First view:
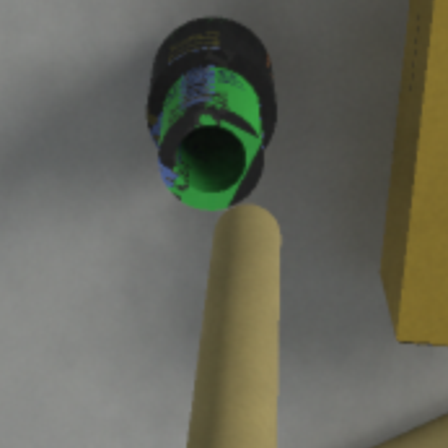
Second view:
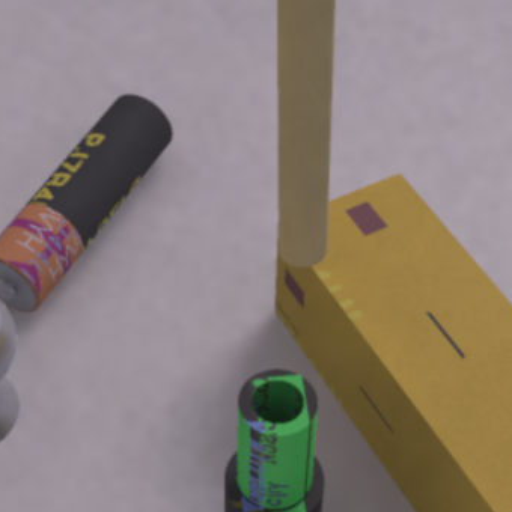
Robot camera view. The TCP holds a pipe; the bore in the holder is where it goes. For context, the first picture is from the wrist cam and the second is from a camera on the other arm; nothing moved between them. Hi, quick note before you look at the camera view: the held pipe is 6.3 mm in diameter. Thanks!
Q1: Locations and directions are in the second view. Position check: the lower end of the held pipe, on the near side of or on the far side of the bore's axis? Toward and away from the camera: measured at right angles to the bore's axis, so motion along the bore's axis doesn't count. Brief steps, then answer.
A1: The second view: tip at (302, 248), bore at (277, 401)
The first view: tip at (247, 236), bore at (211, 159)
Let g be the gap along the axis, d the offset away from the second view's camera, and s the offset to the right in the second view
s ≈ 2.3 mm
In the second view it looks 19.8 mm out along the axis: 0.57 g + 0.82 d - 0.01 s = 19.8
In the first view it looks 7.2 mm out along the axis: 0.26 g - 0.78 d + 0.57 s = 7.2
Solving: g = 30.8 mm, d = 2.7 mm
=> Far side

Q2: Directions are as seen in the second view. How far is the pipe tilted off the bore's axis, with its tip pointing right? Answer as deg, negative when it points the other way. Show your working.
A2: Tip at (302, 248)
30 mm back along its center line: (305, 79)
If it were straight, that would be at (313, 76)
The difference has a component of 7.9 px left
At about 8.84 px/mm, that's 7.9 / 8.84 = 0.9 mm
Its rear end leans asin(0.9 / 30) = 2° that way, so its tip points right
=> 2

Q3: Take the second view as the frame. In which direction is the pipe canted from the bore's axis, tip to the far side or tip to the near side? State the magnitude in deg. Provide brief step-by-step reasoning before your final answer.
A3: If it were straight, the pipe would be seen about 41° from end-on
It's seen about 40° from end-on
Its rear end leans 41 - 40 = 1° to the near side, so its tip points to the far side
=> 1° to the far side
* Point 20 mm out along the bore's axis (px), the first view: (210, 211)
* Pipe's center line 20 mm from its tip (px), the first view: (241, 306)
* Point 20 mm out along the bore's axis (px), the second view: (281, 316)
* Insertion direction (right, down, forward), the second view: [0.02, 0.67, 0.74]
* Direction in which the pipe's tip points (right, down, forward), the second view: [0.05, 0.66, 0.75]
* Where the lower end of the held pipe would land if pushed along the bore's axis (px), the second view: (294, 387)
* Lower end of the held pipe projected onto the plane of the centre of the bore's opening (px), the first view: (243, 151)

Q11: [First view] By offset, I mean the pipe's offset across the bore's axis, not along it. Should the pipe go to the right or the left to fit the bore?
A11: It should go to the left.

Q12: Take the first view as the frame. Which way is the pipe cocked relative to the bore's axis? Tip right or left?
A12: Right

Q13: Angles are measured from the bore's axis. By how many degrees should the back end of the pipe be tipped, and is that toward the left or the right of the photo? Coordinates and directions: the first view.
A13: 2°, toward the right.
